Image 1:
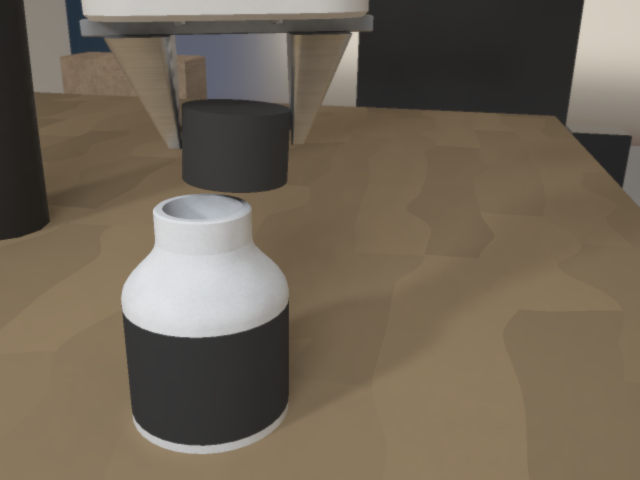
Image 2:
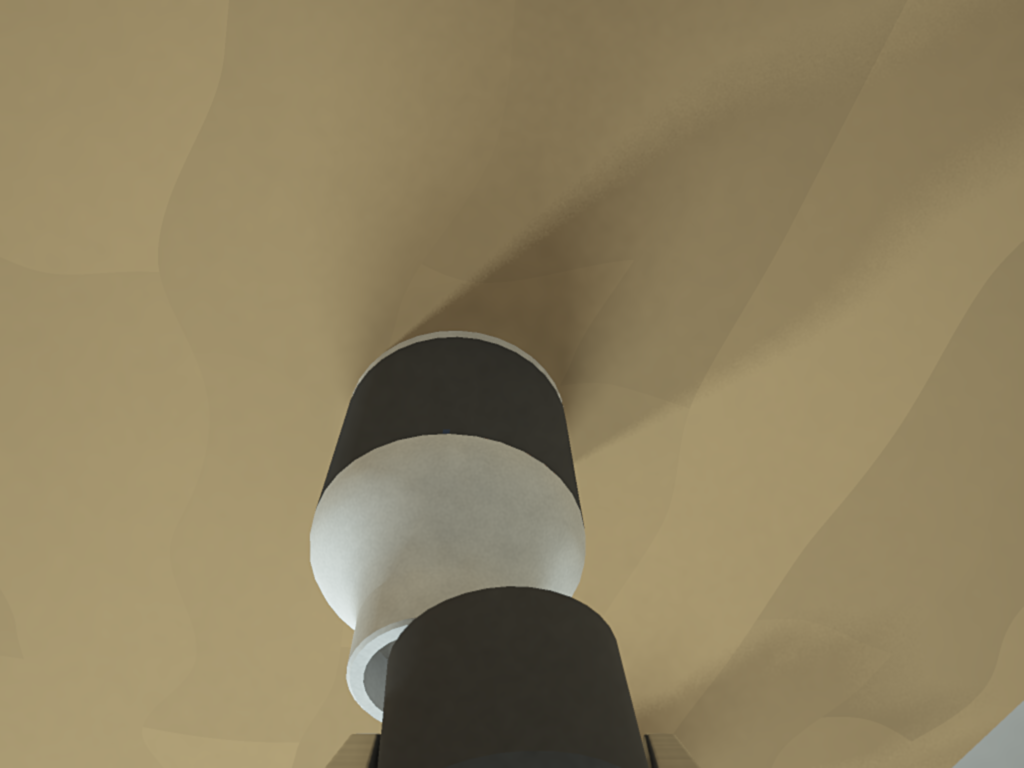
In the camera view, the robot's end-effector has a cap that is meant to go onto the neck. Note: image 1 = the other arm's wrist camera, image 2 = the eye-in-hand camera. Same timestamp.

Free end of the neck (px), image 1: (202, 206)
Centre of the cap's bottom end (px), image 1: (235, 179)
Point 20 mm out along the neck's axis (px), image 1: (200, 157)
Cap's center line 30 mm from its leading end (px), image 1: (236, 106)
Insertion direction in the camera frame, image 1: [-0.02, 0.94, 0.35]
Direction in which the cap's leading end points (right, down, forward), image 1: [-0.06, 0.94, 0.33]
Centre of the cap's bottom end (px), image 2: (504, 668)
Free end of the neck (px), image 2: (440, 682)
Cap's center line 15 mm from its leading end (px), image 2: (510, 743)
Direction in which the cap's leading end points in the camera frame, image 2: [-0.08, -0.50, 0.86]
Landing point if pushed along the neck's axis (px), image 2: (503, 635)
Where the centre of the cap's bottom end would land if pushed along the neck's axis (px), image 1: (235, 196)
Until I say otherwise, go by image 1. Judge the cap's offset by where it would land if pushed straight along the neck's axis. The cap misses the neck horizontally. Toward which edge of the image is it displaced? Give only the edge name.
right
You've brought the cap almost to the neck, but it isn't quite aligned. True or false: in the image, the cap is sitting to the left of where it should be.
False
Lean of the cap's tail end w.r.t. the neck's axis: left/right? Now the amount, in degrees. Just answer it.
Right, 3°
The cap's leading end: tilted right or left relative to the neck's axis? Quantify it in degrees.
Left, 3°
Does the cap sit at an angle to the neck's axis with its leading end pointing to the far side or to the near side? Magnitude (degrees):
Near side, 1°
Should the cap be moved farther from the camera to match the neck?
No
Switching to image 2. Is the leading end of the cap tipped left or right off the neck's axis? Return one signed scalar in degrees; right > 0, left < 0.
-3
